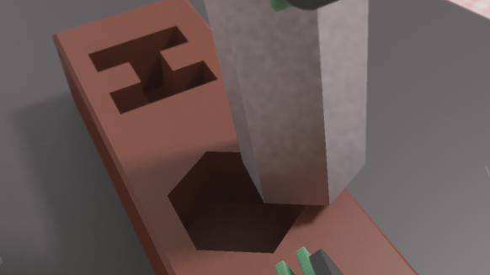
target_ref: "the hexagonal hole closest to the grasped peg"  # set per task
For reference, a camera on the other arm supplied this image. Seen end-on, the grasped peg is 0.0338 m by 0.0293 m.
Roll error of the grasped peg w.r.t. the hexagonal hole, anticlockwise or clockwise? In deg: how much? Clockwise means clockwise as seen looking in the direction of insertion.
clockwise, 8°
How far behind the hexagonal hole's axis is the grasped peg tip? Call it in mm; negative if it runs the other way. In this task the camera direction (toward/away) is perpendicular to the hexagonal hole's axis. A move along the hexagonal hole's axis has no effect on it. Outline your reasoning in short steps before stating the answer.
Lower end at (302, 164), hexagonal hole at (237, 198)
Gap along the axis ≈ 3.1 mm
Pushed straight in, it lands at (300, 171)
Its miss has a component of 31.8 px away from the viewer
Scale that way ≈ 2.8 px/mm
Offset = 31.8 / 2.8 = 11.4 mm
So: 11.4
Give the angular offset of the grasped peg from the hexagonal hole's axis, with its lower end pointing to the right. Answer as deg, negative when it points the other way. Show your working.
Lower end at (302, 164)
30 mm back along its center line: (292, 81)
If it were straight, that would be at (314, 83)
The difference has a component of 22.4 px to the left
At about 4.28 px/mm, that's 22.4 / 4.28 = 5.2 mm
Its top leans asin(5.2 / 30) = 10° that way, so its lower end points to the right
So: 10
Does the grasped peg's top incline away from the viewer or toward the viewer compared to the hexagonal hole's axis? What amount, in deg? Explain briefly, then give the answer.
If it were straight, the grasped peg would be seen about 40° from end-on
It's seen about 42° from end-on
Its top leans 42 - 40 = 2° away from the viewer, so its lower end points toward the viewer
So: away, 2°
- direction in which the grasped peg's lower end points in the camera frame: [0.22, 0.65, 0.73]
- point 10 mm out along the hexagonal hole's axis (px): (237, 175)
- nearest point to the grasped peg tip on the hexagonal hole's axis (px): (237, 191)
